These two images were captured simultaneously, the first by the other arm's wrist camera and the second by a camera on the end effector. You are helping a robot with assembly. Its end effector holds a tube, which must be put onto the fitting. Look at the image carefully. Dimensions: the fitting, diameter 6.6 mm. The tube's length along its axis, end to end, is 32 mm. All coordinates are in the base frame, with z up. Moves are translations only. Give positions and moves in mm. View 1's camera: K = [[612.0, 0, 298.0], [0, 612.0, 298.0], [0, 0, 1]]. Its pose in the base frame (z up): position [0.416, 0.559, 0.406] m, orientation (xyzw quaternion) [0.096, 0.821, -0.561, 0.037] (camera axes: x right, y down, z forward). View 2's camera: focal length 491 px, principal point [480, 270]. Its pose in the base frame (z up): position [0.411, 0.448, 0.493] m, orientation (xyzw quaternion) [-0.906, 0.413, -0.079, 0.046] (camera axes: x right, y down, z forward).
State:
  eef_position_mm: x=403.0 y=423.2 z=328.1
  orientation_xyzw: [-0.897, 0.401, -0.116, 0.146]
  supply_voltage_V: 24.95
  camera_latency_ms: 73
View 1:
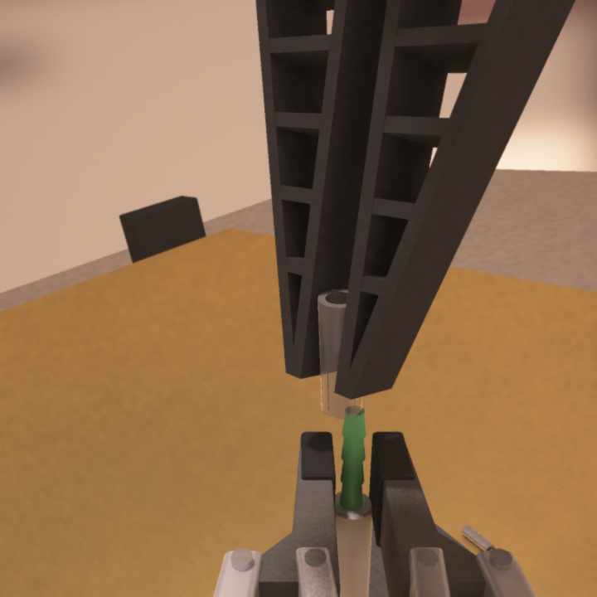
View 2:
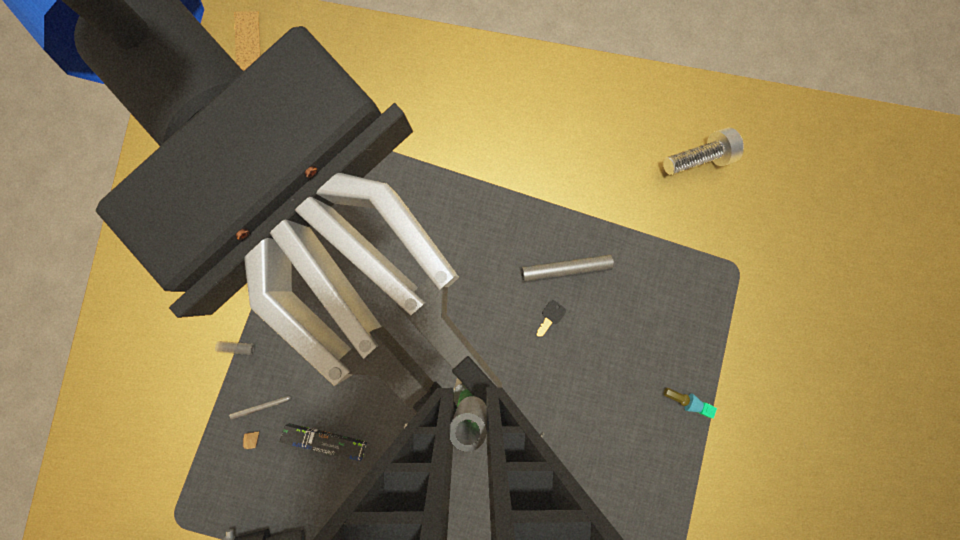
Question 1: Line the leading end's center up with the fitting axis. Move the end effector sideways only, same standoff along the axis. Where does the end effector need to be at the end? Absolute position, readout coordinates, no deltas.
x=399.6 y=423.8 z=327.5
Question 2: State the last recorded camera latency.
73 ms
